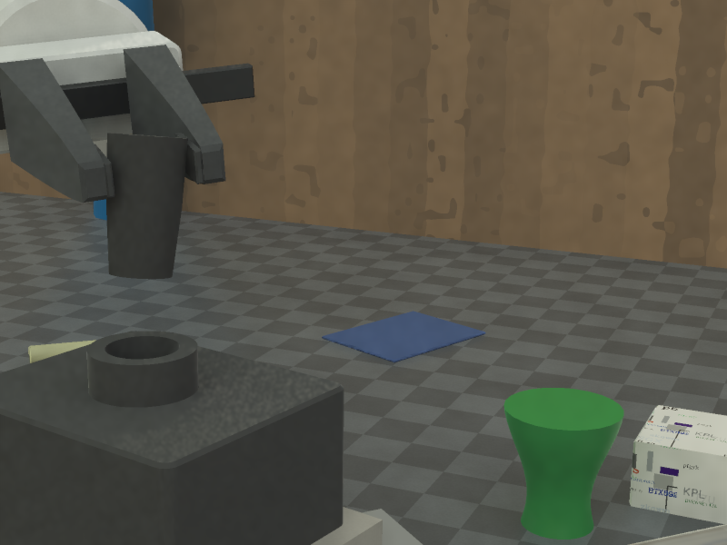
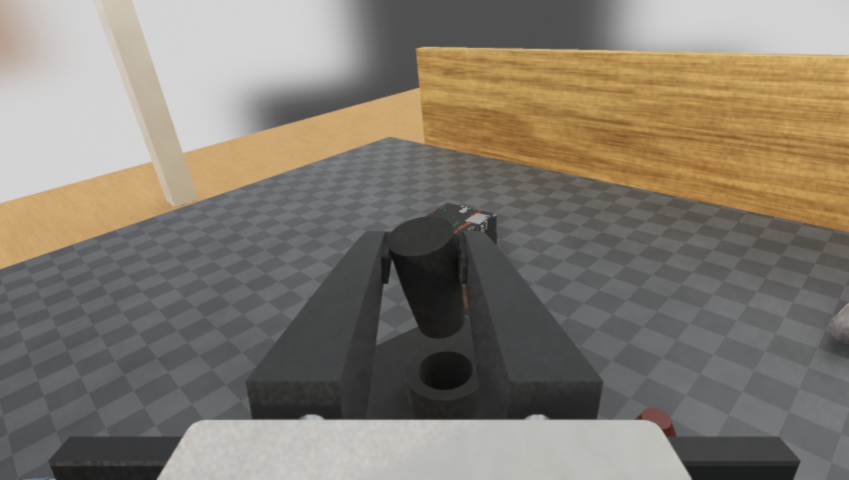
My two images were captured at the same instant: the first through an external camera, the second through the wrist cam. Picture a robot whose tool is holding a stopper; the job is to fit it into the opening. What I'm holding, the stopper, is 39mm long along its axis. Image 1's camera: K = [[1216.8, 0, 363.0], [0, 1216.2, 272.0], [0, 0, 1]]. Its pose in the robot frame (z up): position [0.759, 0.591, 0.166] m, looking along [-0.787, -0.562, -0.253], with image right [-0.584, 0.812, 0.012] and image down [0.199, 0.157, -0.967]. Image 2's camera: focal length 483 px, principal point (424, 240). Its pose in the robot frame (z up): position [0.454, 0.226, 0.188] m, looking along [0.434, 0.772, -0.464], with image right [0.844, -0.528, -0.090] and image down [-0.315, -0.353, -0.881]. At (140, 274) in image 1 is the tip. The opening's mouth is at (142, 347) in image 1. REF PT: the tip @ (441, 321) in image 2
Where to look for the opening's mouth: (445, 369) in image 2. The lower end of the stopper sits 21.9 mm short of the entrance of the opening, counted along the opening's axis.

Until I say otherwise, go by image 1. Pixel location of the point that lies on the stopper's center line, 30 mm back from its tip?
(146, 167)
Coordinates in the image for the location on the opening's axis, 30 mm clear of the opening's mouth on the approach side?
(138, 245)
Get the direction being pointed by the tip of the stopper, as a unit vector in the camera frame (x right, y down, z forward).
[-0.07, 0.99, 0.11]
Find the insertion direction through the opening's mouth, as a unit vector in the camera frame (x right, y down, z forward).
[-0.01, 0.97, 0.25]
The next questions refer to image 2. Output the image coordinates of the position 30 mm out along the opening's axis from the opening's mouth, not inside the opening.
(439, 306)
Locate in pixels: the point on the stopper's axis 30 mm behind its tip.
(425, 256)
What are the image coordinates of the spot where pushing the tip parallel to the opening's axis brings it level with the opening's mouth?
(445, 366)
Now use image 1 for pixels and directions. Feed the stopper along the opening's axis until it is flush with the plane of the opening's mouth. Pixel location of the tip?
(143, 349)
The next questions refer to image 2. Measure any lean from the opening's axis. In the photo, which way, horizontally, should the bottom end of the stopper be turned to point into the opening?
Left
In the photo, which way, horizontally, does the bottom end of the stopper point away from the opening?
Right
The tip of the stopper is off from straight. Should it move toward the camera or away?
toward
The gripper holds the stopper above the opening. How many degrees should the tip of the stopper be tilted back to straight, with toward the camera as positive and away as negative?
+6°
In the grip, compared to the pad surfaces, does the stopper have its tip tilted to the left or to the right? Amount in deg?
right, 11°
